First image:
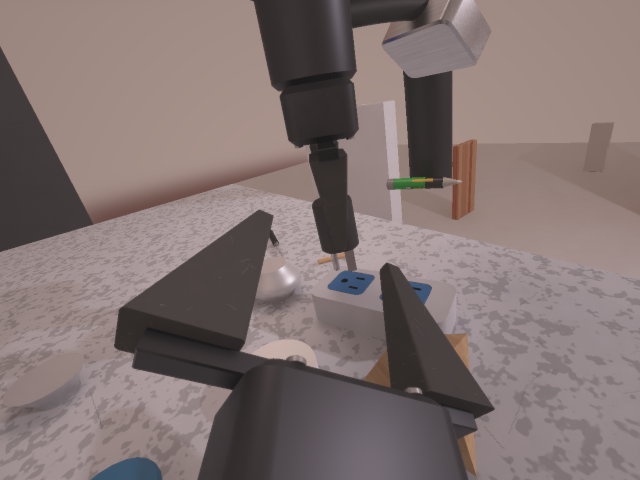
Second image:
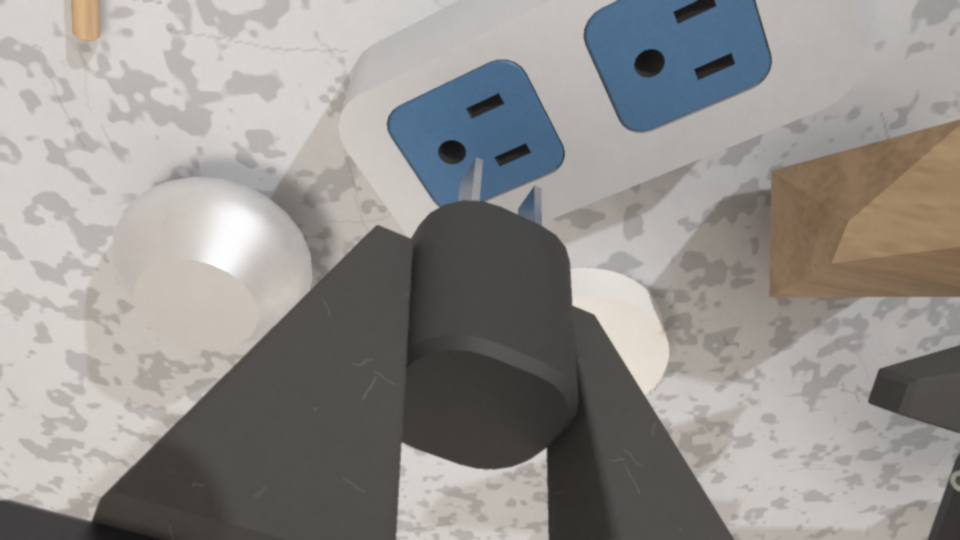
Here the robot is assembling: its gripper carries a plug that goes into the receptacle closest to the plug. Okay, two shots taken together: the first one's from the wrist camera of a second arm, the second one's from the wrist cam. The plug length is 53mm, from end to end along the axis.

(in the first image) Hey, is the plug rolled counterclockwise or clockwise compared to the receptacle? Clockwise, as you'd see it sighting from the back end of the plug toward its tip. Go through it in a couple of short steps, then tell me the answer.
Across its tip, its midline runs from (334, 270) to (355, 265)
Matched to the receptacle, that would run from (335, 266) to (354, 269)
So it's rolled about 35° counterclockwise
Final answer: Counterclockwise

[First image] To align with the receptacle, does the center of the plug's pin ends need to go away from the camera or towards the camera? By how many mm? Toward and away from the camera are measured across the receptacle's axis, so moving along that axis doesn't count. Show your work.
The first image: tip at (344, 267), receptacle at (351, 281)
The second image: tip at (488, 202), receptacle at (477, 141)
Let g be the gap along the axis, d the offset away from the first image's camera, and s the offset to the right in the first image
s ≈ -2.9 mm
In the first image it looks 10.8 mm out along the axis: 0.84 g + 0.54 d = 10.8
In the second image it looks 2.4 mm across the axis (right is positive): -0.88 d + 0.48 s = 2.4
Solving: g = 15.6 mm, d = -4.3 mm
Final answer: Away, 4.3 mm

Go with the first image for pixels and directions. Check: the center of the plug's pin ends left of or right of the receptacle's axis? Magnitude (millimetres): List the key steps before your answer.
Tip at (344, 267), receptacle at (351, 281)
Gap along the axis ≈ 15.6 mm
Pushed straight in, it lands at (347, 285)
Its miss has a component of 3.8 px left
Scale that way ≈ 1.3 px/mm
Offset = 3.8 / 1.3 = 2.9 mm
Final answer: Left, 2.9 mm

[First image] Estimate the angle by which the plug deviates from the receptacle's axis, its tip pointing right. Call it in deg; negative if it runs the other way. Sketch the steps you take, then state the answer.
Tip at (344, 267)
10 mm back along its center line: (342, 255)
If it were straight, that would be at (343, 256)
The difference has a component of 0.6 px left
At about 1.38 px/mm, that's 0.6 / 1.38 = 0.4 mm
Its back end leans asin(0.4 / 10) = 2° that way, so its tip points right
Final answer: 2
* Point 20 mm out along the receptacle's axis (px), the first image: (347, 259)
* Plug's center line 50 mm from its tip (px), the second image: (474, 399)
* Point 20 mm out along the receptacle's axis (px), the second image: (476, 195)
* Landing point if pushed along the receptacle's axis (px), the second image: (488, 160)
